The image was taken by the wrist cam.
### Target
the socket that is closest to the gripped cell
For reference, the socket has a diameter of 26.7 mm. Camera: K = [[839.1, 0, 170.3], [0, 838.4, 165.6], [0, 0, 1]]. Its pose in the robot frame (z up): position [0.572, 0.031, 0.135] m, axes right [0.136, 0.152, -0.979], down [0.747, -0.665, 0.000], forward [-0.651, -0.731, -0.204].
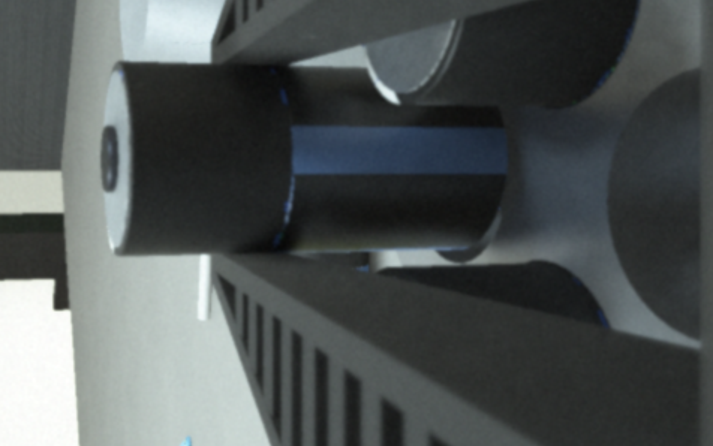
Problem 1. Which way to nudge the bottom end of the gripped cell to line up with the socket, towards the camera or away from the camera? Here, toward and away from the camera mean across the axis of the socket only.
Away

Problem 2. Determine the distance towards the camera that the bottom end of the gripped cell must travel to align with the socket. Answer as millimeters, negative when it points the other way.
-2.6

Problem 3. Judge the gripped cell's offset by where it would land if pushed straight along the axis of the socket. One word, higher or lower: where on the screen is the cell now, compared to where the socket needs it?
higher

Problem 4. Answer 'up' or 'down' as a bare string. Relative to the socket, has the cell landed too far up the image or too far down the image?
up

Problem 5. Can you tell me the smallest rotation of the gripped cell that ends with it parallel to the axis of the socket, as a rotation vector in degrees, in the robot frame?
[0, 0, 0]

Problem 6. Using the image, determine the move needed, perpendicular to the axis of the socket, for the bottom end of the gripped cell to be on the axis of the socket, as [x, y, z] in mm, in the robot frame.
[-0.2, -3.3, 0.0]

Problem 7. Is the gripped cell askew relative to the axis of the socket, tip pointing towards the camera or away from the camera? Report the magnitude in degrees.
0 degrees
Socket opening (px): (454, 173)
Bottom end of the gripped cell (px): (456, 159)
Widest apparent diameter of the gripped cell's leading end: 179 px
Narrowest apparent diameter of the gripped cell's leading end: 96 px
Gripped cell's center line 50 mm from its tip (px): (114, 159)
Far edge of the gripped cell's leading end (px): (412, 160)
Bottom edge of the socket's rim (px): (454, 262)
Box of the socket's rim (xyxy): [410, 83, 507, 263]
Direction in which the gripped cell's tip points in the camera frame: [0.98, 0.00, 0.20]
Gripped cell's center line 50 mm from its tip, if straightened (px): (114, 159)
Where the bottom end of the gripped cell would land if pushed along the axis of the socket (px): (463, 159)
